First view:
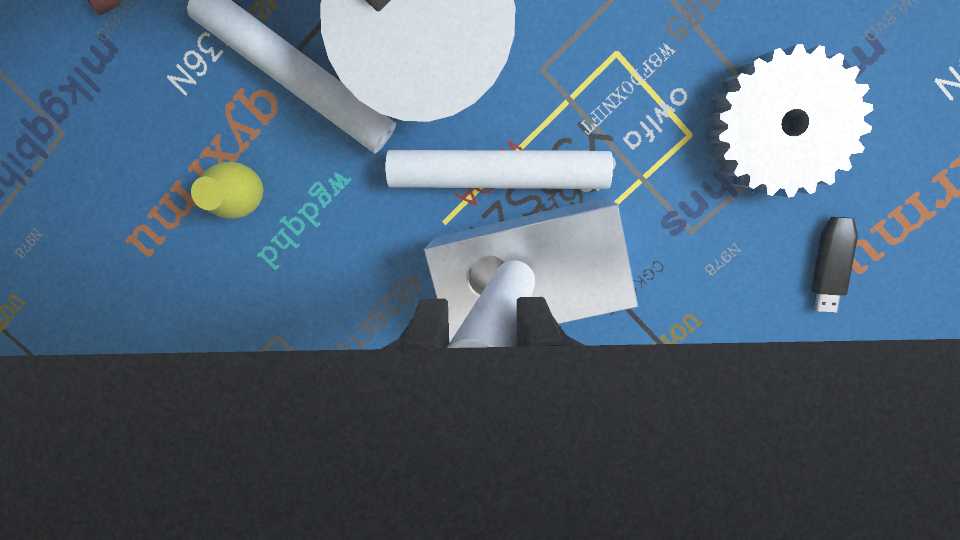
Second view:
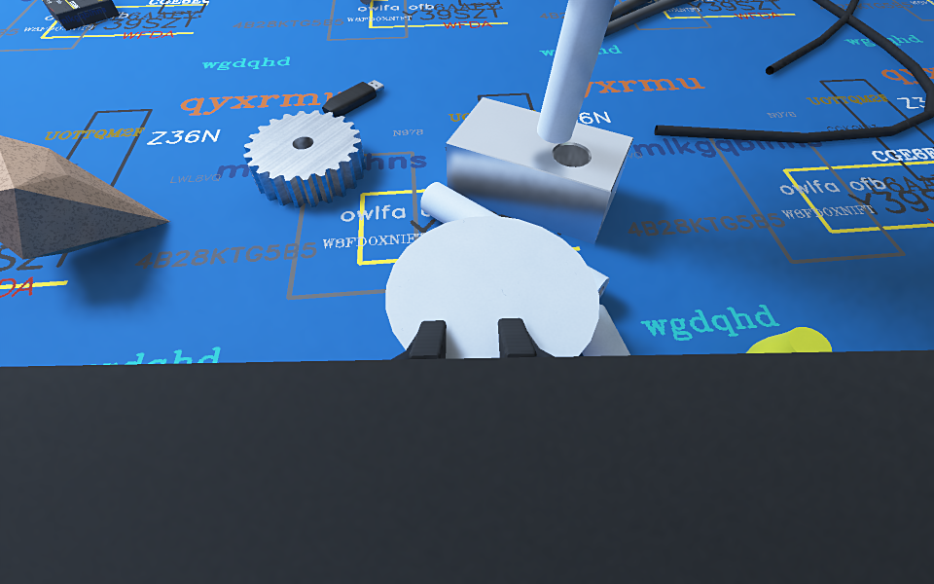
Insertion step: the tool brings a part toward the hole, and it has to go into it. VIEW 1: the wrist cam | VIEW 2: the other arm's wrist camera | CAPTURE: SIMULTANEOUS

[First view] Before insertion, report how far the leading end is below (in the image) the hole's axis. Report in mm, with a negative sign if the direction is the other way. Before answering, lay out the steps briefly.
Leading end at x=514, y=280, hole at x=488, y=277
Gap along the axis ≈ 6.3 mm
Pushed straight in, it lands at x=514, y=276
Its miss has a component of 1.3 px toward the top of the picture
Scale that way ≈ 2.92 px/mm
Offset = 1.3 / 2.92 = 0.4 mm
Answer: -0.4
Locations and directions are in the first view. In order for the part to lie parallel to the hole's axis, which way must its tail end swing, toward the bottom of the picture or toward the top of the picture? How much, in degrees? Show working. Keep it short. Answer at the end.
Leading end at x=514, y=280
50 mm back along its center line: x=493, y=327
If it were straight, that would be at x=513, y=328
The difference has a component of 0.0 px toward the top of the picture
At about 4.05 px/mm, that's 0.0 / 4.05 = 0.0 mm
Its tail end leans asin(0.0 / 50) = 0° that way
Answer: 0°
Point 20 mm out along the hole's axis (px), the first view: x=485, y=291
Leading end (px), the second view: x=554, y=131
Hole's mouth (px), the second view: x=571, y=154
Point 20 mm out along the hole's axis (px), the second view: x=582, y=106
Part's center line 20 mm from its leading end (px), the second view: x=568, y=83
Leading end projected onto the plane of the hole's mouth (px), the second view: x=551, y=145
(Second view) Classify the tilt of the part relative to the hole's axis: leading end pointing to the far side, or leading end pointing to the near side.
Far side
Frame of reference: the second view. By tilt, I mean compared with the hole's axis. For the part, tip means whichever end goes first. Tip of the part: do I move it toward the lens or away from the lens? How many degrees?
Toward the lens, 2°
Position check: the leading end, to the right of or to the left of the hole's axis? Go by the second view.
Left
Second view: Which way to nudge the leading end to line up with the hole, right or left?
Right
